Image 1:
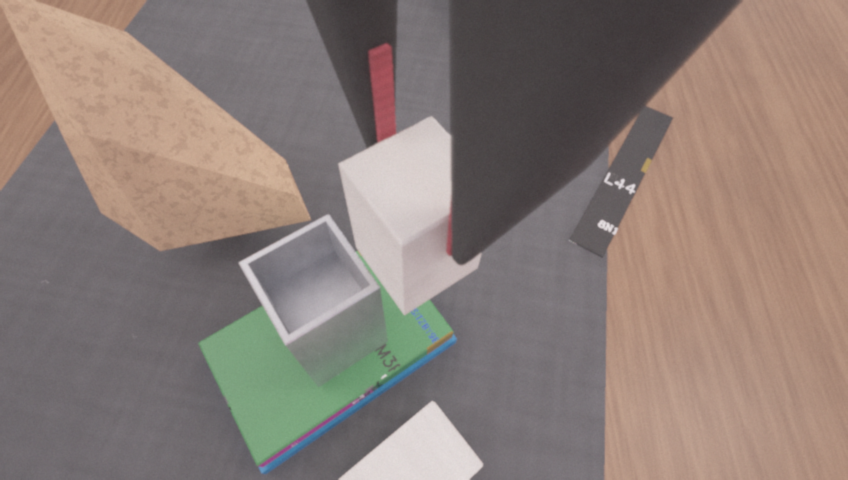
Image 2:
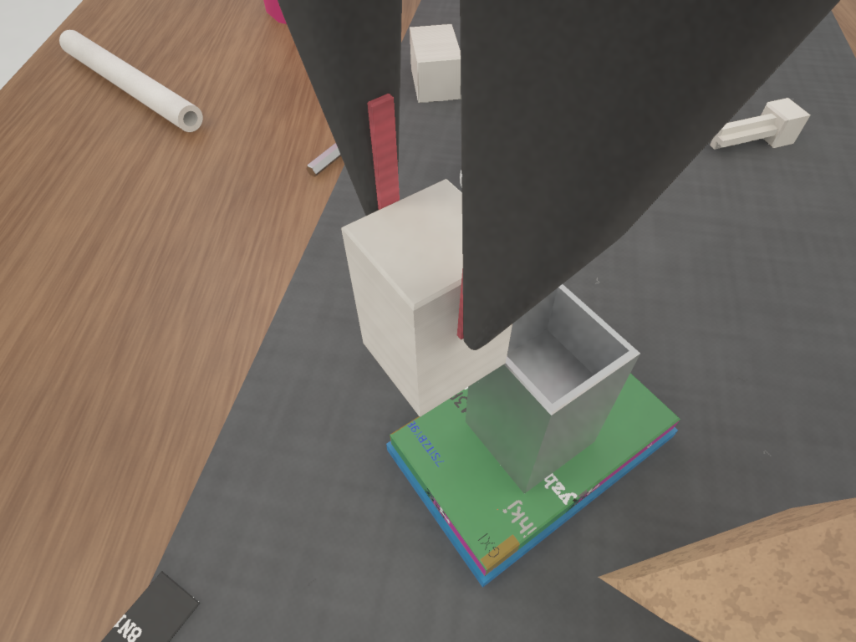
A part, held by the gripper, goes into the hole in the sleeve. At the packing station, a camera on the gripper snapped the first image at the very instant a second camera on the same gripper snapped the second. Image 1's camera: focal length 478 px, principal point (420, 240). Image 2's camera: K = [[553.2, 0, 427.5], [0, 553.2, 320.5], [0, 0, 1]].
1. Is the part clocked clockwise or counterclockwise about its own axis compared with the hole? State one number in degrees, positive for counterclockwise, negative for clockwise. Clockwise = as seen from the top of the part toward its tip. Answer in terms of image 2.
0
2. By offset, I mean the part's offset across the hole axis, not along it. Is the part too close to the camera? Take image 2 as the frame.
Yes.
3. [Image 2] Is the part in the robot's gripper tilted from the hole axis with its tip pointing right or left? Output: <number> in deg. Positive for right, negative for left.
0
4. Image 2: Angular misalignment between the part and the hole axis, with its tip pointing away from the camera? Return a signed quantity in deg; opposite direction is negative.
0
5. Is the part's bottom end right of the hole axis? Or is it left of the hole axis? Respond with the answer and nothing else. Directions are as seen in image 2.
left
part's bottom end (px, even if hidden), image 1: (416, 258)
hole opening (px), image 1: (308, 274)
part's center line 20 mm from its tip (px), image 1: (417, 222)
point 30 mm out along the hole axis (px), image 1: (283, 219)
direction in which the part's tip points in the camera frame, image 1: [-0.02, 0.49, 0.87]
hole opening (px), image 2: (555, 340)
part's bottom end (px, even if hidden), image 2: (433, 354)
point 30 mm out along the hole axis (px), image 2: (579, 258)
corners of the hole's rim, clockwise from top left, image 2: (483, 331), (558, 286), (629, 350), (552, 404)
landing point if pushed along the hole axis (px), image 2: (433, 357)
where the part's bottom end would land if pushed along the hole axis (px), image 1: (416, 260)
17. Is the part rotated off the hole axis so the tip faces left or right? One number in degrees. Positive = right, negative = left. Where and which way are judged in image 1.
0
